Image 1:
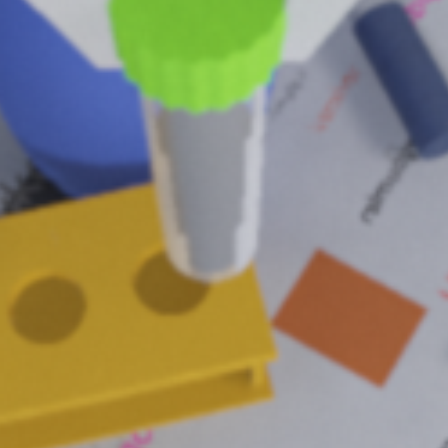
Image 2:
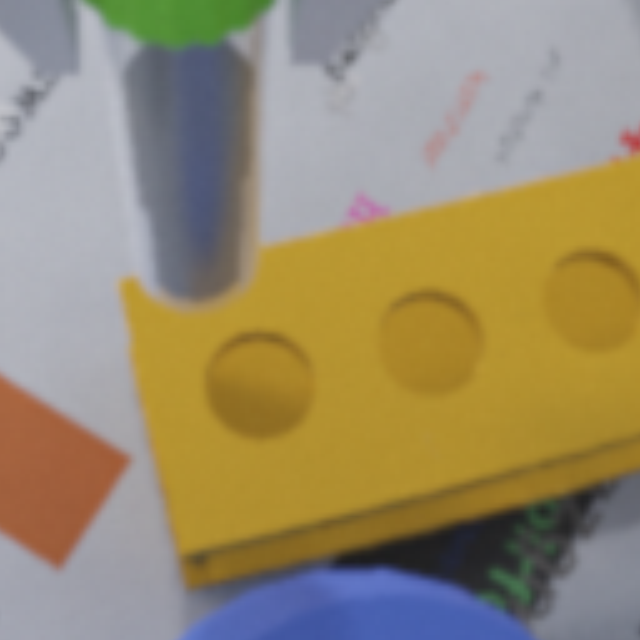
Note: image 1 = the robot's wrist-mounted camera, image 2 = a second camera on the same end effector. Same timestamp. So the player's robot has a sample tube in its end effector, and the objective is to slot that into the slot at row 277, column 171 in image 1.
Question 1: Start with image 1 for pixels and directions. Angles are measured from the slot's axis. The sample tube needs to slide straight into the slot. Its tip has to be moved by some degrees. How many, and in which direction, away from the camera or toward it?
2 degrees, toward the camera.
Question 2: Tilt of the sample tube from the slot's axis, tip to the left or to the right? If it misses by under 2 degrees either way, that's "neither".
neither
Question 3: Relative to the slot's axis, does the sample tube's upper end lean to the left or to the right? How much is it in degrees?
1 degree right
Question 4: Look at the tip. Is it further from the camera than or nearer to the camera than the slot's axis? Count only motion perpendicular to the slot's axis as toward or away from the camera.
Nearer
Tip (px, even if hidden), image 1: (210, 239)
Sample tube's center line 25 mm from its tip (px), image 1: (208, 192)
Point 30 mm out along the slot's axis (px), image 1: (162, 231)
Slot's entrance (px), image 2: (260, 385)
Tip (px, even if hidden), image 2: (196, 255)
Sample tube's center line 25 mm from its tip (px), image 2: (192, 183)
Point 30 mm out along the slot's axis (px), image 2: (267, 333)
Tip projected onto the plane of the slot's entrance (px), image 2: (197, 343)
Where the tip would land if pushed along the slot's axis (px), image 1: (217, 307)
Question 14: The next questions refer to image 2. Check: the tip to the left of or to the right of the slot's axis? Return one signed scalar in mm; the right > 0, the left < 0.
-10.1
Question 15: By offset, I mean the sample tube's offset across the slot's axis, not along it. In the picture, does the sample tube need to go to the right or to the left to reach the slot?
It needs to go to the right.
